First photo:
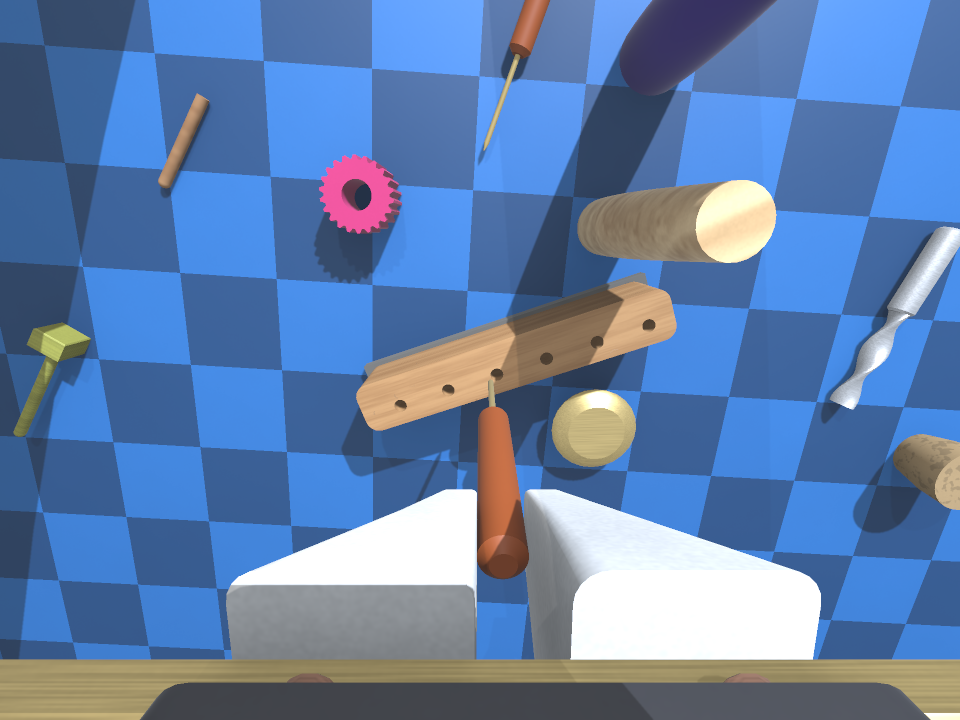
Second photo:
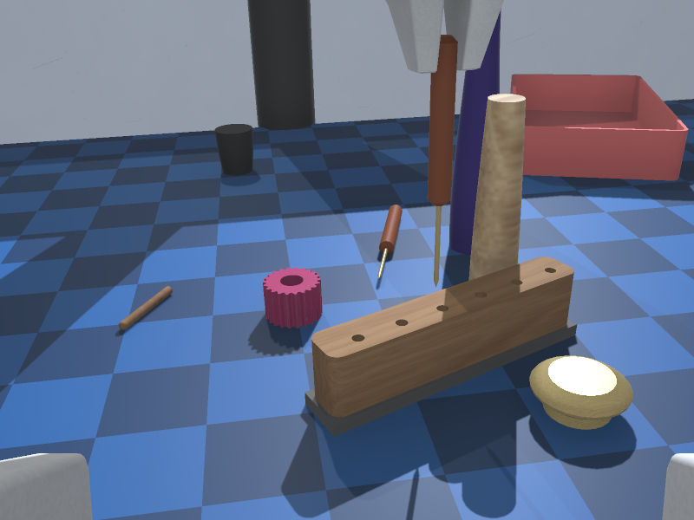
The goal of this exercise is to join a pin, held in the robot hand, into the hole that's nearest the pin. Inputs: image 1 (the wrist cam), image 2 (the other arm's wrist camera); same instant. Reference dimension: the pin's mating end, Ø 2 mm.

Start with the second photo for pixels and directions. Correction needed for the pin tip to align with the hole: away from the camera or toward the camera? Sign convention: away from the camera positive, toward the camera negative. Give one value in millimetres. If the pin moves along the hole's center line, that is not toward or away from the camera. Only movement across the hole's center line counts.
-0.2
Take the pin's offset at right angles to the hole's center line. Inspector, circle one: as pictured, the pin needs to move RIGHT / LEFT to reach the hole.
Right
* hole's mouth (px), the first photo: [496, 374]
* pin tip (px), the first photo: [490, 379]
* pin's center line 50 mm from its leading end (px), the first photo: [494, 440]
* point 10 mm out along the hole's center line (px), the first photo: [497, 383]
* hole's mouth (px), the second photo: [442, 308]
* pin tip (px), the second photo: [435, 286]
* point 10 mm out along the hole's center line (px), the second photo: [443, 286]
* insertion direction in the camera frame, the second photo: [0.03, 0.90, 0.44]
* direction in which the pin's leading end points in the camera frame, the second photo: [0.03, 0.90, 0.44]
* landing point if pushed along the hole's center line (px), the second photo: [435, 307]
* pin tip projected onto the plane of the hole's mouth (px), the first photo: [489, 371]
